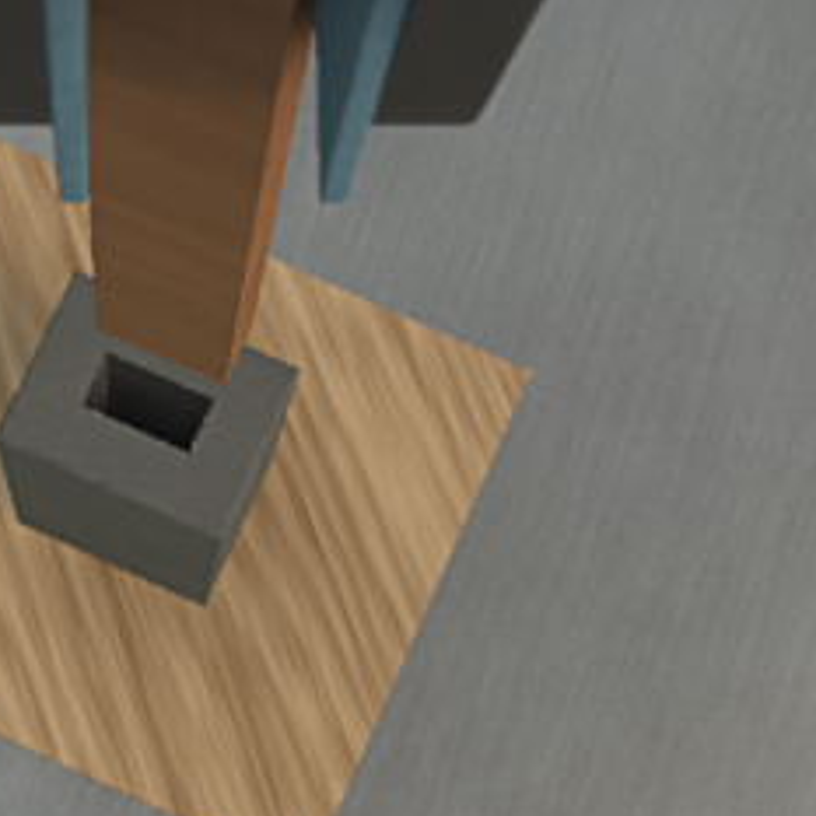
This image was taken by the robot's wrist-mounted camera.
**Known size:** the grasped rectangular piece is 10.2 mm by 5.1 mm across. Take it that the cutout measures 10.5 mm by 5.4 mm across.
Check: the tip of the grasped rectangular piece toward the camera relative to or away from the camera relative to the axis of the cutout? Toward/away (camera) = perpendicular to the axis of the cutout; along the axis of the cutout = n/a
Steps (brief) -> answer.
Tip at (174, 328), cutout at (147, 401)
Gap along the axis ≈ 28.9 mm
Pushed straight in, it lands at (166, 432)
Its miss has a component of 30.0 px toward the camera
Scale that way ≈ 11.0 px/mm
Offset = 30.0 / 11.0 = 2.7 mm
Answer: toward
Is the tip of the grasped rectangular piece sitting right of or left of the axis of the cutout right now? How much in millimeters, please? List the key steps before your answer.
Tip at (174, 328), cutout at (147, 401)
Gap along the axis ≈ 28.9 mm
Pushed straight in, it lands at (166, 432)
Its miss has a component of 20.1 px right
Scale that way ≈ 11.34 px/mm
Offset = 20.1 / 11.34 = 1.8 mm
Answer: right, 1.8 mm
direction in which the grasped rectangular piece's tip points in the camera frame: [0.00, 0.15, 0.99]
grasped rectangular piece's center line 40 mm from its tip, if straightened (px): (193, 79)
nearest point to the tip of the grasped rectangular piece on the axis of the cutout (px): (152, 290)
